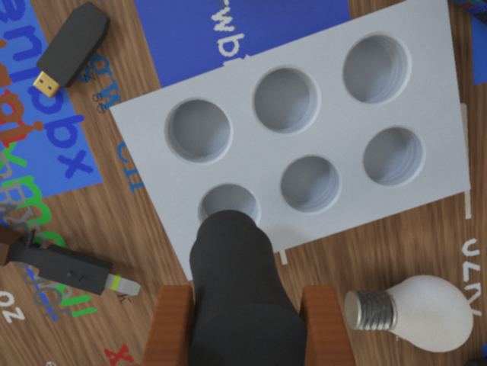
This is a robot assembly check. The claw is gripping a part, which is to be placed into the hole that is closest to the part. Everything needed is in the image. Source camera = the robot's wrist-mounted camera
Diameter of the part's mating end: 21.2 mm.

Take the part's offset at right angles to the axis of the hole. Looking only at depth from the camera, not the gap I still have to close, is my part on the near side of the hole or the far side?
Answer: It's on the far side.
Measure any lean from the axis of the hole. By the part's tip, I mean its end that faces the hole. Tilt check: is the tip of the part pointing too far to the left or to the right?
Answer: left
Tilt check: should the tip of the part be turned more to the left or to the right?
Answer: right
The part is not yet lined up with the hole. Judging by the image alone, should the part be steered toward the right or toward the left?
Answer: Toward the right
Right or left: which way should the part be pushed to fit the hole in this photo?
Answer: It should be pushed to the right.
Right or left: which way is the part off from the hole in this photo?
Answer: It's off to the left.
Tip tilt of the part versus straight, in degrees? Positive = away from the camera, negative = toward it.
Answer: -3.7°
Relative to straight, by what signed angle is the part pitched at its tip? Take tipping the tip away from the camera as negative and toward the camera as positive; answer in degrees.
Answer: +3.7°
